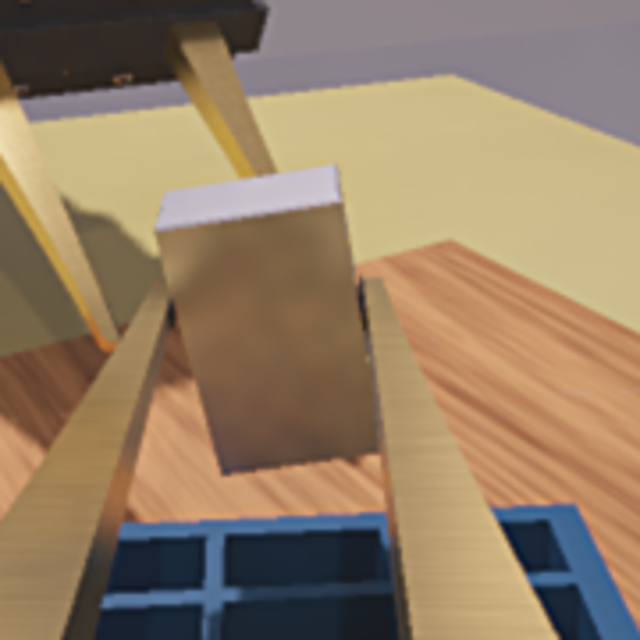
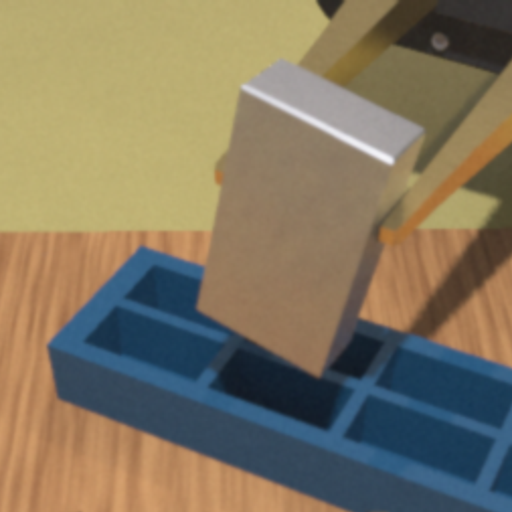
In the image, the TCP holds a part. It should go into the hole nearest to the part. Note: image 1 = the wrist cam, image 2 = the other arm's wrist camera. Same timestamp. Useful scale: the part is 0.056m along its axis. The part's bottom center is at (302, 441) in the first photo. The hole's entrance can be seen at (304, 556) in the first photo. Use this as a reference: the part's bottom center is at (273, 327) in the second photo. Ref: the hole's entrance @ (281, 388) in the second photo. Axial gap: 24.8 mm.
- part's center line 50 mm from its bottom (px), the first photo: (255, 226)
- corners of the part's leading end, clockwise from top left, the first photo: (228, 430), (376, 408), (382, 453), (224, 476)
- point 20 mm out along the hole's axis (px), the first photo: (304, 477)
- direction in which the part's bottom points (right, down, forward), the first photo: [0.16, 0.87, 0.46]
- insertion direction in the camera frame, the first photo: [0.00, 0.92, 0.39]
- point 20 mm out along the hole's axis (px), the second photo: (283, 328)
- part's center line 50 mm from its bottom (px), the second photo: (326, 136)
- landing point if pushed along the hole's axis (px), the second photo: (271, 402)
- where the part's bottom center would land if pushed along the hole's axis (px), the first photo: (303, 539)
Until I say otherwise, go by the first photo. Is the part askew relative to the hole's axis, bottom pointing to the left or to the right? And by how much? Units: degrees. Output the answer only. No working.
right, 10°
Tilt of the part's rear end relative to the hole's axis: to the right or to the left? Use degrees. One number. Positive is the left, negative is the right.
10
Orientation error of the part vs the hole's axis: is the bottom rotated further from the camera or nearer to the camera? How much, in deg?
further, 5°
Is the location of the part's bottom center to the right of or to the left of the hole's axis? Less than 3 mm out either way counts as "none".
none
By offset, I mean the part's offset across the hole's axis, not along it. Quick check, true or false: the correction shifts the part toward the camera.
True
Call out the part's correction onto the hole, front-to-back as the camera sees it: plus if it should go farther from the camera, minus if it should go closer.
-5.5 mm
